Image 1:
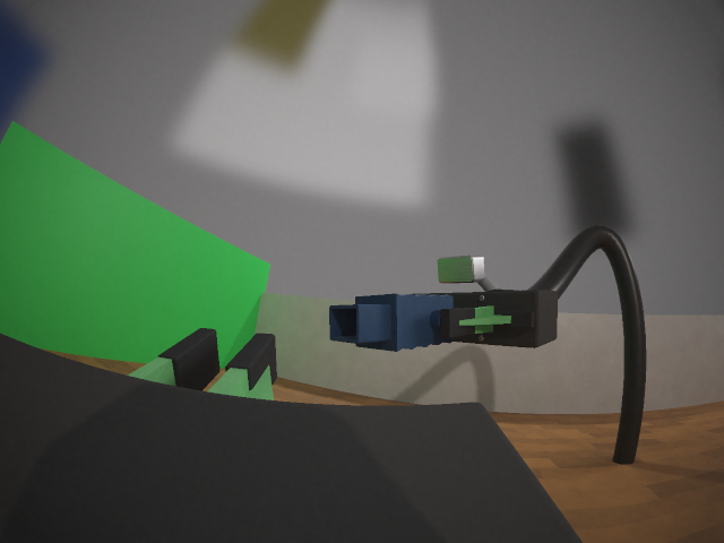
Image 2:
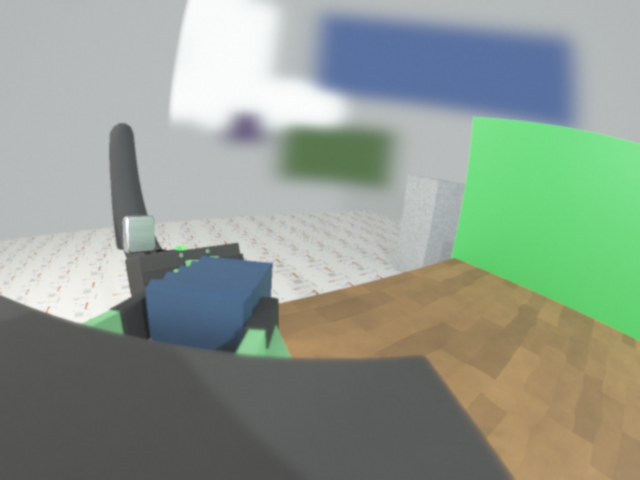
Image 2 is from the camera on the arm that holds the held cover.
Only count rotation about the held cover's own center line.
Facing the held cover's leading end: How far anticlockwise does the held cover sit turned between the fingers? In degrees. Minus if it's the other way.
2.5

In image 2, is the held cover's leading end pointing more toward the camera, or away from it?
Away

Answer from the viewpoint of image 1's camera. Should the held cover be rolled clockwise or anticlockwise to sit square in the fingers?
Clockwise
